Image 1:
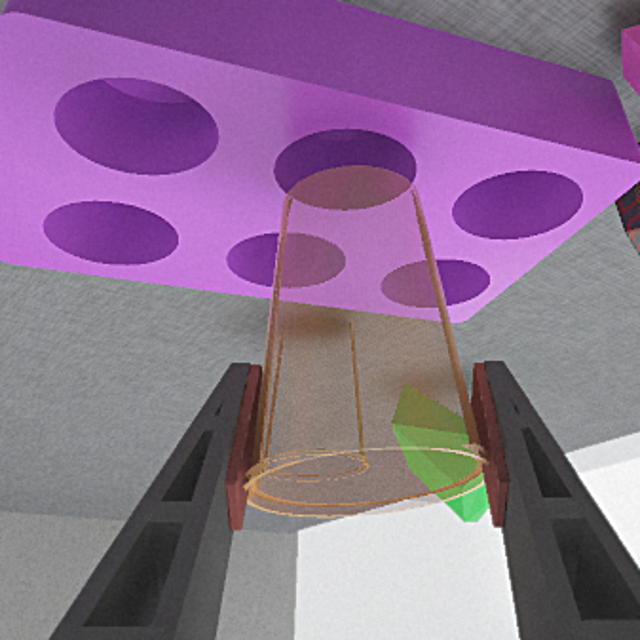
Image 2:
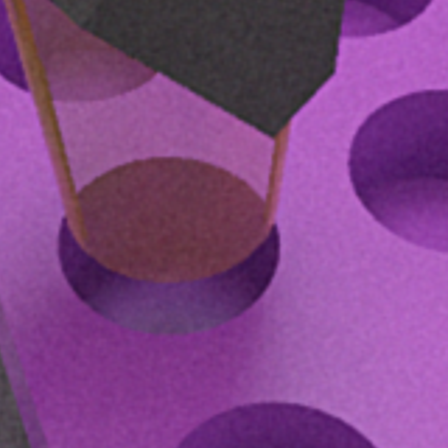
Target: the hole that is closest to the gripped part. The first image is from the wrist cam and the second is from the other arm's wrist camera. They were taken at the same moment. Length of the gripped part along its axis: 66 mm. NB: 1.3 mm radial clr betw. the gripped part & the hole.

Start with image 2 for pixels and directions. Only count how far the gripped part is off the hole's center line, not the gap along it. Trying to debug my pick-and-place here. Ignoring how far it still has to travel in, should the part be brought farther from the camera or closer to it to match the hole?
Closer
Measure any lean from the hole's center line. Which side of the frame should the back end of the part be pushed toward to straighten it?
Right
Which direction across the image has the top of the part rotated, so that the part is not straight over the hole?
Left
